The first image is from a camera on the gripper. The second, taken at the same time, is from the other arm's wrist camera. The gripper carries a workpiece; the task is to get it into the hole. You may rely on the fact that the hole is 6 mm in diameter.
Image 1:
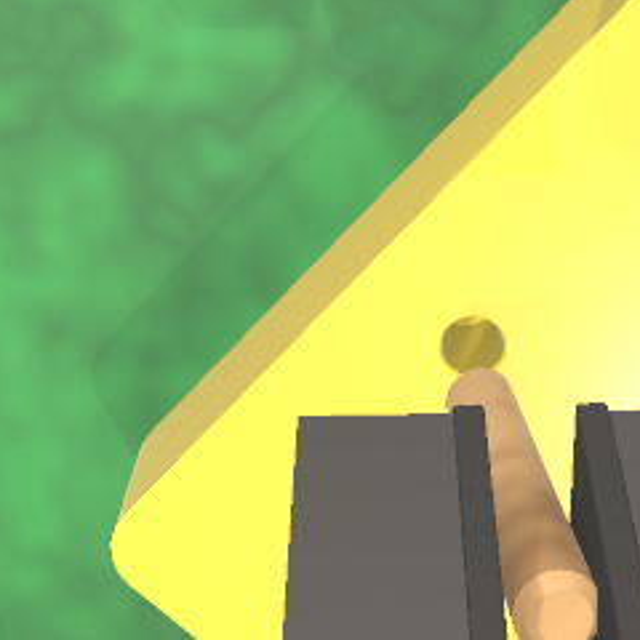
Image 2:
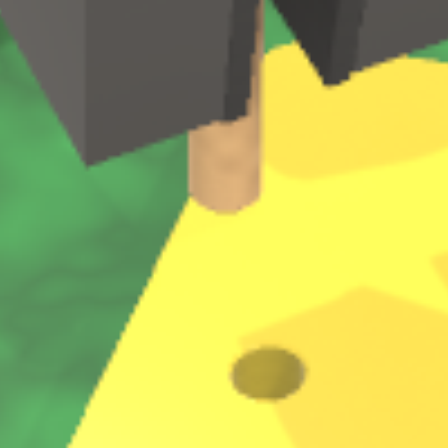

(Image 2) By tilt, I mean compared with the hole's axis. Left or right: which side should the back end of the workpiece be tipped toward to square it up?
Left

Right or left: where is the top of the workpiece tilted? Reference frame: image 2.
right

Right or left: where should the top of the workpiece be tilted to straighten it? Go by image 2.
left

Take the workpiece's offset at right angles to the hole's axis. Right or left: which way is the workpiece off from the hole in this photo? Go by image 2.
It's off to the left.

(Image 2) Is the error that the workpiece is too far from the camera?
Yes

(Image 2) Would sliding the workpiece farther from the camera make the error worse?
Yes

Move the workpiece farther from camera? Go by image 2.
No

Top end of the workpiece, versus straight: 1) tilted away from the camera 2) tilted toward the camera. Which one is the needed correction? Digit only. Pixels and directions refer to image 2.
2

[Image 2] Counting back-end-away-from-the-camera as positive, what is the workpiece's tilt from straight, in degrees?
6 degrees

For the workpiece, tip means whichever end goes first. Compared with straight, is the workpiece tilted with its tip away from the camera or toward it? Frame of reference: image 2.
It's tilted with its tip toward the camera.
